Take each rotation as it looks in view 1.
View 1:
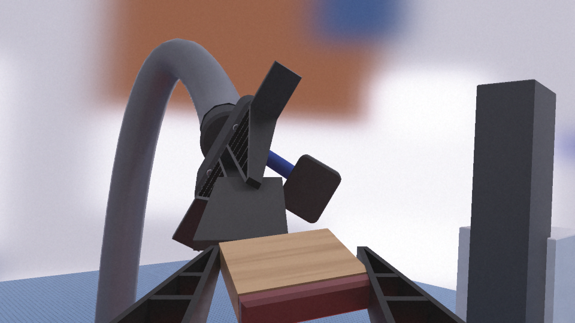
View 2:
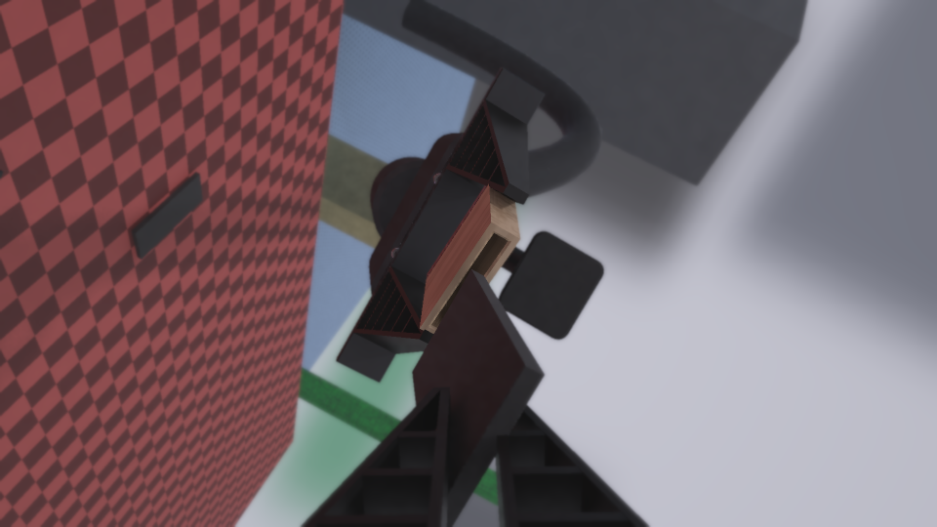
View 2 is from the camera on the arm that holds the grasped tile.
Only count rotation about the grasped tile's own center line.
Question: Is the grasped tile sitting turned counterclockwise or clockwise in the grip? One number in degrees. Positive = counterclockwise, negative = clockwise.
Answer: 31

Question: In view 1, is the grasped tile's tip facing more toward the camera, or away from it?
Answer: Toward
